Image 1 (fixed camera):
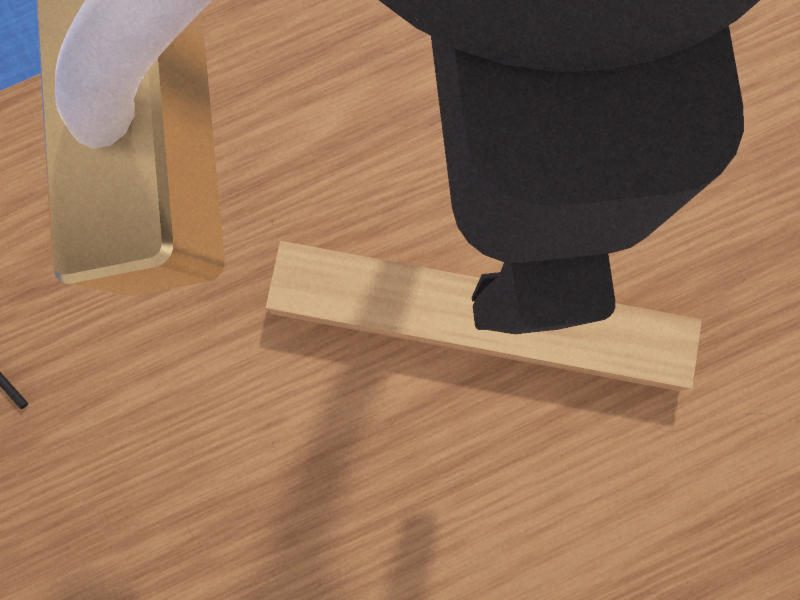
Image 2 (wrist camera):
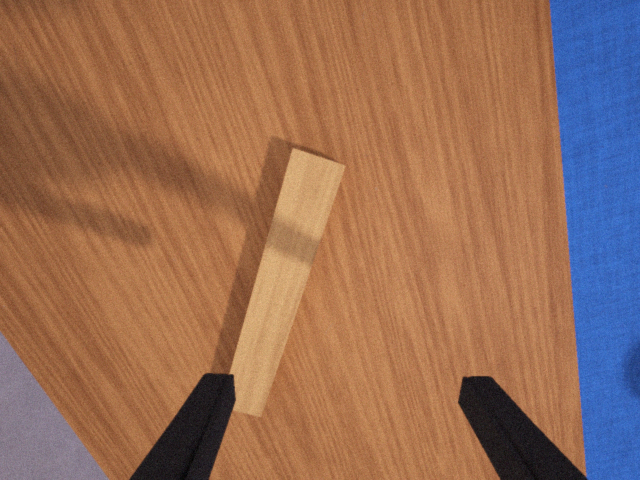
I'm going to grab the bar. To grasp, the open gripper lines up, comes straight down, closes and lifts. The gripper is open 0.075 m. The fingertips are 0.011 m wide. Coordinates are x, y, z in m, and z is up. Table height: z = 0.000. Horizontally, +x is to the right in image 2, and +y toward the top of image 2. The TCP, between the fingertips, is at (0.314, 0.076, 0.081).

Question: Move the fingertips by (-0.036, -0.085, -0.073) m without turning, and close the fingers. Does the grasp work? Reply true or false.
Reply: false

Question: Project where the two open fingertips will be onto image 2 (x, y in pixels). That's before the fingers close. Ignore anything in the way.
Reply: (223, 406) and (336, 407)

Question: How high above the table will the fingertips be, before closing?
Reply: 0.008 m

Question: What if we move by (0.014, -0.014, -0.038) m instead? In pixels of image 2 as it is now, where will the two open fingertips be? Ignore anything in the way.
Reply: (289, 349) and (447, 350)
